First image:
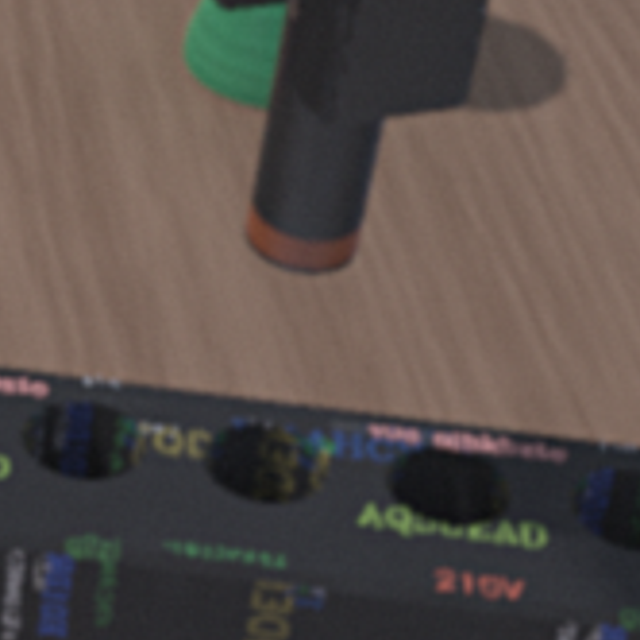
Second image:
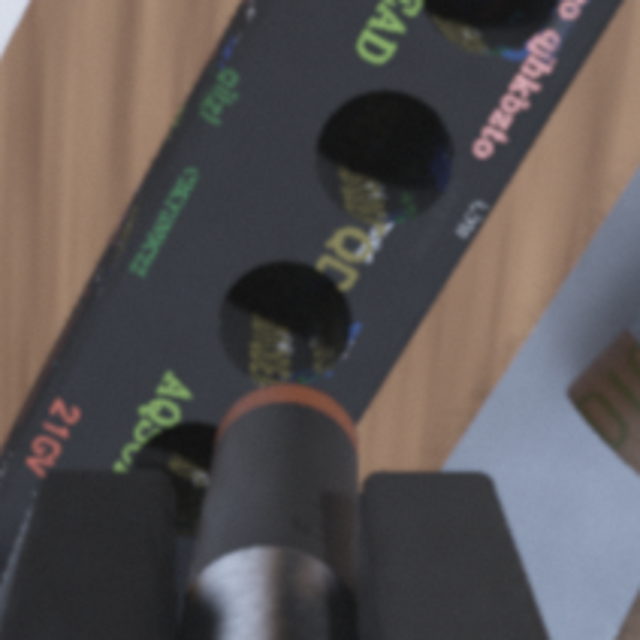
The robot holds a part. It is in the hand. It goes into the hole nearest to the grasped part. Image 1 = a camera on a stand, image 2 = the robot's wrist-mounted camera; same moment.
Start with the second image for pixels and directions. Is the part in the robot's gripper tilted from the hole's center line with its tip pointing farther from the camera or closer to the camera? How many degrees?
closer, 1 degree

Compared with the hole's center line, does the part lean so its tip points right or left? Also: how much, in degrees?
right, 3 degrees

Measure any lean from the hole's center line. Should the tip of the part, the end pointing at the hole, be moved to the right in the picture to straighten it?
No
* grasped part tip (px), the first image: (300,240)
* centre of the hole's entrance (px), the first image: (264,463)
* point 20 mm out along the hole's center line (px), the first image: (282,340)
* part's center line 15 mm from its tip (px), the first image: (320,144)
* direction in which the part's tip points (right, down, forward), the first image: [-0.08, 0.83, 0.55]
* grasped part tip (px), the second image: (288,445)
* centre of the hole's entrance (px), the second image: (285,324)
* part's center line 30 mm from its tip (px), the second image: (272,596)
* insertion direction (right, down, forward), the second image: [0.00, -0.47, 0.88]
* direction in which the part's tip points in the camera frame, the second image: [0.06, -0.49, 0.87]
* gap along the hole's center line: 35 mm
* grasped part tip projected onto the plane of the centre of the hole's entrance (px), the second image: (285,328)
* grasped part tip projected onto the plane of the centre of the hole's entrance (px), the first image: (268,462)

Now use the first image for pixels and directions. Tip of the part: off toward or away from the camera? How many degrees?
Away, 2°

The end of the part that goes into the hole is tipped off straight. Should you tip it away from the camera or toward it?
toward
